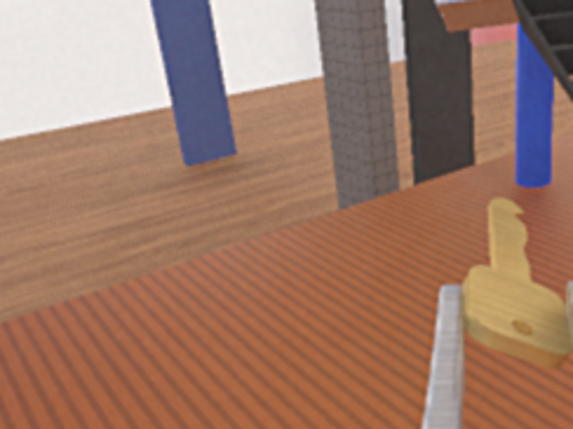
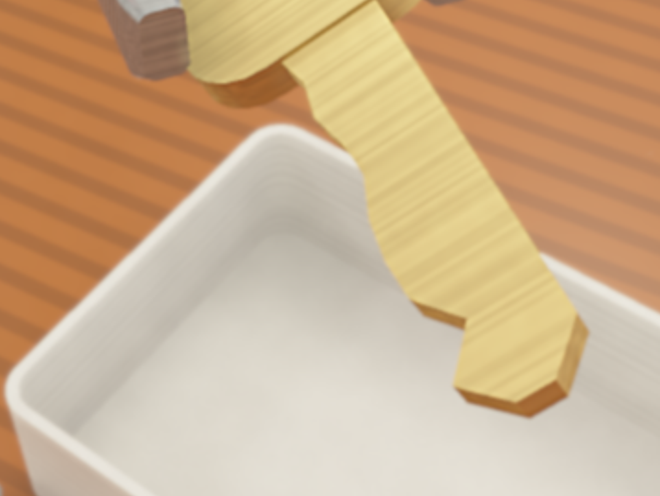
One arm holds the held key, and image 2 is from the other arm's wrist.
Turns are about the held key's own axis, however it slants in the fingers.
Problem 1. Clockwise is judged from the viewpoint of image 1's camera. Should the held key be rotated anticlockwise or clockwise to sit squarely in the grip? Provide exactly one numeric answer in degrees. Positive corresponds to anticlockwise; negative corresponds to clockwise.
26
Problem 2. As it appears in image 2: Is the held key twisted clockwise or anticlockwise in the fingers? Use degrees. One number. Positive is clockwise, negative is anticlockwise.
-26
